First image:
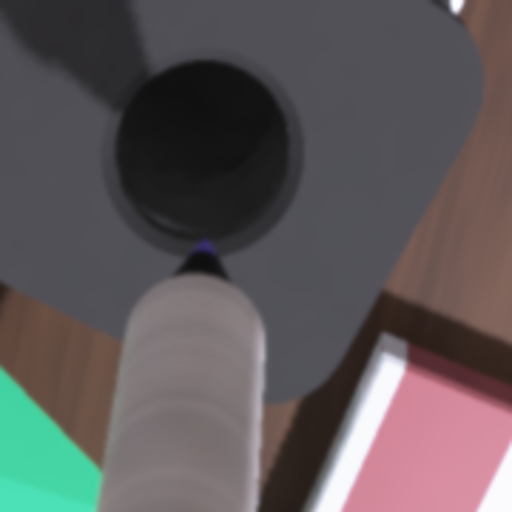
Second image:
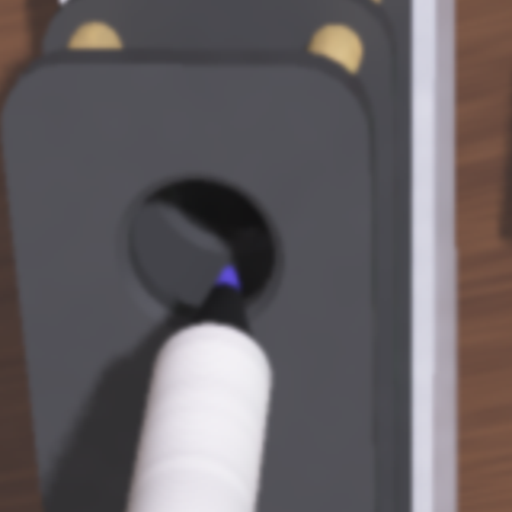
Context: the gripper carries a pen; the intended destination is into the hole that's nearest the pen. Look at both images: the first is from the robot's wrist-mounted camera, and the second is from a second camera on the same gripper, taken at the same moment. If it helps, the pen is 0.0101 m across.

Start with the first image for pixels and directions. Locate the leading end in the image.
(205, 246)
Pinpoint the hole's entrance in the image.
(202, 156)
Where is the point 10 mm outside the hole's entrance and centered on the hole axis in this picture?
(207, 192)
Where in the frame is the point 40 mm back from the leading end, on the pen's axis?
(180, 473)
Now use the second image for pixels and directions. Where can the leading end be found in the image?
(229, 272)
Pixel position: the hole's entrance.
(199, 256)
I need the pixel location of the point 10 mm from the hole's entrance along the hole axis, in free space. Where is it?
(180, 304)
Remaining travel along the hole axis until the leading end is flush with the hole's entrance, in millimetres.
7.8 mm
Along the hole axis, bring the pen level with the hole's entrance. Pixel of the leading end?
(242, 235)
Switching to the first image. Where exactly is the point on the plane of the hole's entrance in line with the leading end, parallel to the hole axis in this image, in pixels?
(202, 217)
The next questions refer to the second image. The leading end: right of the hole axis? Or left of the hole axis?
Right
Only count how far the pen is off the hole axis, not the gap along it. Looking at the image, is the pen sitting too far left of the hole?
No
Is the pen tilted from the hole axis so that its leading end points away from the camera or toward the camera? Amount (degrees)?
0°
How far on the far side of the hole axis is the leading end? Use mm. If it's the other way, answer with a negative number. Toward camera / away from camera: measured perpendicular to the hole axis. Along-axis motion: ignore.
-3.6
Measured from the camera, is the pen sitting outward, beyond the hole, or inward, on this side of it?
Inward
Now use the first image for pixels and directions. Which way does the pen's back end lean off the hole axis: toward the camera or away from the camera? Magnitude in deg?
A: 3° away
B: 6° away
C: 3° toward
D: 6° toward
A
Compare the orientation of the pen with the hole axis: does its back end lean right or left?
Left
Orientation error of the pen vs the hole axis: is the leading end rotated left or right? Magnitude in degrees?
Right, 5°
